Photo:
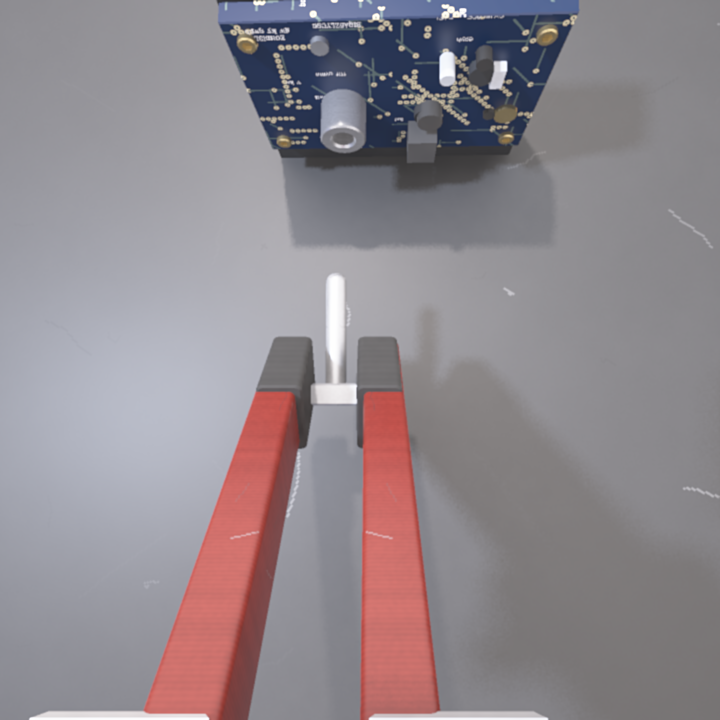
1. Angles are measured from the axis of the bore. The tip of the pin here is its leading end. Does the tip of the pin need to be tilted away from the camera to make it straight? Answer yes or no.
yes
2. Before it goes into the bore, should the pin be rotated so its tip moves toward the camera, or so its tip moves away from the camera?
It should be rotated so its tip moves away from the camera.
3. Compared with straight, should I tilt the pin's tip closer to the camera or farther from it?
Farther from the camera.
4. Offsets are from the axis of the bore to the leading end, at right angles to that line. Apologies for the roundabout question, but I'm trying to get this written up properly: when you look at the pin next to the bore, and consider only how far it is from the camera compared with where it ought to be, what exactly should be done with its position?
Move it farther from the camera
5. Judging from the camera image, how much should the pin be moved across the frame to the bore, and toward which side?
1.0 mm toward the right
